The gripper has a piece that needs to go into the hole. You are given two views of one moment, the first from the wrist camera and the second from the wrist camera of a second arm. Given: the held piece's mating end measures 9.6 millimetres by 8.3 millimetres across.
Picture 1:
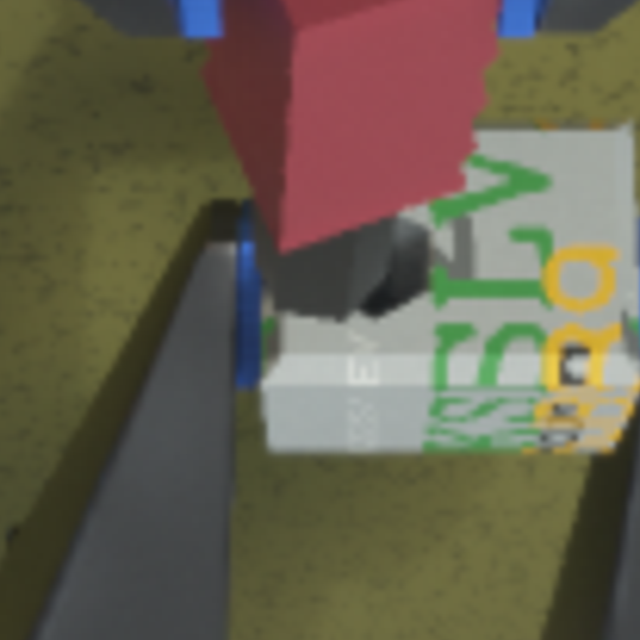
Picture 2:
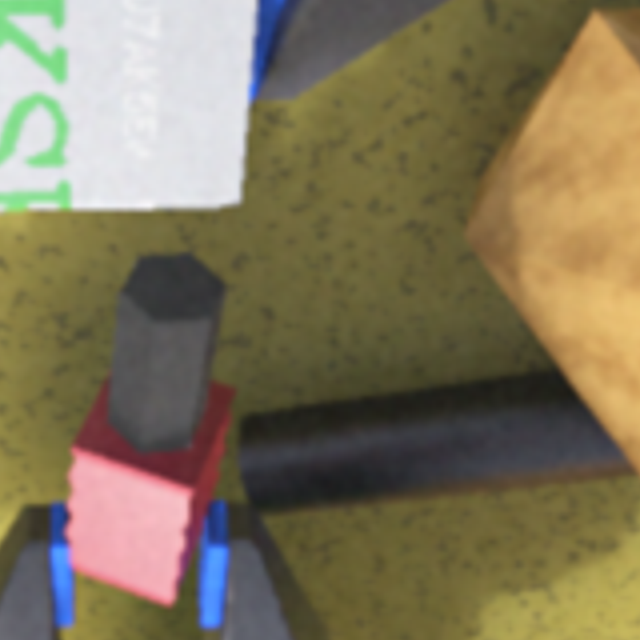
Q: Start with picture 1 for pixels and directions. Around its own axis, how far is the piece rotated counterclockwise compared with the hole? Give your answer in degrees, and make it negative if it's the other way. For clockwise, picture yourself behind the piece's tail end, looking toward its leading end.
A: +22
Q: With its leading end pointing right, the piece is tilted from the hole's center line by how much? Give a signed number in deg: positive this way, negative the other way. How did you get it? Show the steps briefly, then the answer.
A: Leading end at [318, 267]
30 mm back along its center line: [343, 23]
If it were straight, that would be at [313, 70]
The difference has a component of 29.4 px right
At about 17.91 px/mm, that's 29.4 / 17.91 = 1.6 mm
Its tail end leans asin(1.6 / 30) = 3° that way, so its leading end points left
Final answer: -3
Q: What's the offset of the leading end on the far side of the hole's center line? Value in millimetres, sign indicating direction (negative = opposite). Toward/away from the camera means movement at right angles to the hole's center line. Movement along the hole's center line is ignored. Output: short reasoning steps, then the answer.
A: Picture 1: leading end at [318, 267], hole at [374, 259]
Picture 2: leading end at [173, 286], hole at [124, 151]
Let g be the gap along the axis, d the offset away from picture 1's camera, and s the offset to the right in picture 1
s ≈ -4.1 mm
In picture 1 it looks -0.7 mm out along the axis: 0.37 g + 0.93 d + 0.03 s = -0.7
In picture 2 it looks 11.5 mm out along the axis: 0.82 g - 0.57 d + 0.02 s = 11.5
Solving: g = 10.7 mm, d = -4.9 mm
Final answer: -4.9
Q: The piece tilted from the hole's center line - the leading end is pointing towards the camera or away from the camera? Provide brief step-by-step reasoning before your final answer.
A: Leading end at [318, 267]
30 mm back along its center line: [343, 23]
If it were straight, that would be at [313, 70]
The difference has a component of 48.6 px away from the camera
At about 16.16 px/mm, that's 48.6 / 16.16 = 3.0 mm
Its tail end leans asin(3.0 / 30) = 6° that way, so its leading end points towards the camera
Final answer: Towards
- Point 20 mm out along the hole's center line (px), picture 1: [380, 148]
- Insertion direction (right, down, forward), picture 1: [0.01, 0.29, 0.96]
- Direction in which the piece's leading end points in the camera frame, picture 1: [-0.05, 0.38, 0.92]
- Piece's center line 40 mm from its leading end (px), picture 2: [139, 537]
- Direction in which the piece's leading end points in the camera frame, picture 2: [0.01, -0.65, -0.76]
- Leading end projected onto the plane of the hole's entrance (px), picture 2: [177, 184]
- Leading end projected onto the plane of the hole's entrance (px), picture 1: [319, 319]
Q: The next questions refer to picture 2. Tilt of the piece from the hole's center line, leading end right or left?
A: Right
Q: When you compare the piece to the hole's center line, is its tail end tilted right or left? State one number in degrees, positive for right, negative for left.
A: -3
